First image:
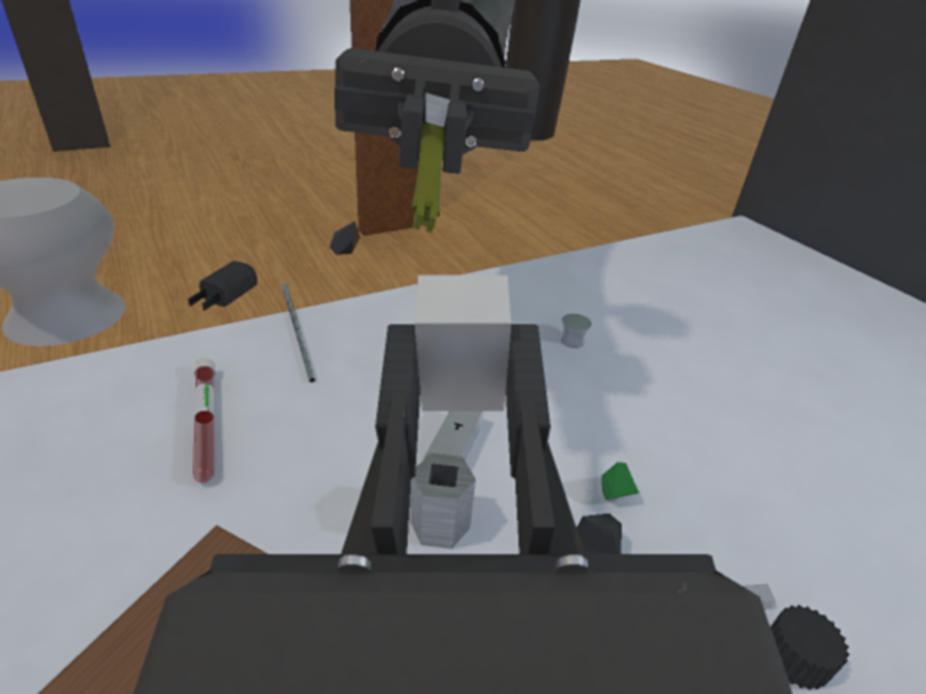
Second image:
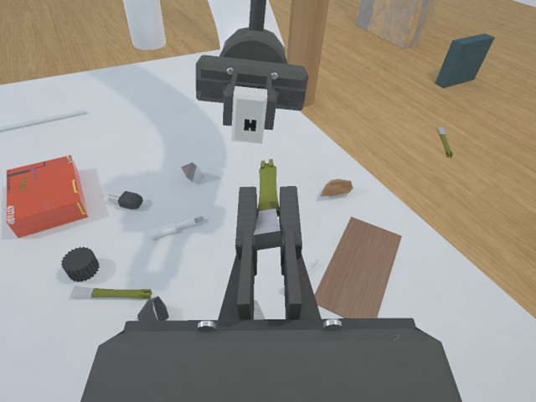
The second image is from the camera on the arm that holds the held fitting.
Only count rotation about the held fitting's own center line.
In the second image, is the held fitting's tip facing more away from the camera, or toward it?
away
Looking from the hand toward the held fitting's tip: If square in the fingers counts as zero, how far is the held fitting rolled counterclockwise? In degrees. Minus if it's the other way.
+10.1
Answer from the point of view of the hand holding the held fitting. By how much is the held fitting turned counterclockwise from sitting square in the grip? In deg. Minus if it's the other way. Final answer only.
+10.1
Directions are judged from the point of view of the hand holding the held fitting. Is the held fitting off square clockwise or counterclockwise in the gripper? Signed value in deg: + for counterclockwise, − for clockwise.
+10.1
